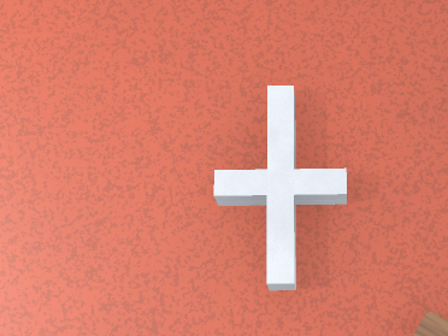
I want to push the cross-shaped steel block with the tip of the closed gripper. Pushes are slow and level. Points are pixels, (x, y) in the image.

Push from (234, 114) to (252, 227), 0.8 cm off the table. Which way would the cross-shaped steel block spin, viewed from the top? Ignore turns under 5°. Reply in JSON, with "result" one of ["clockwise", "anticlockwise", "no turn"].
{"result": "anticlockwise"}
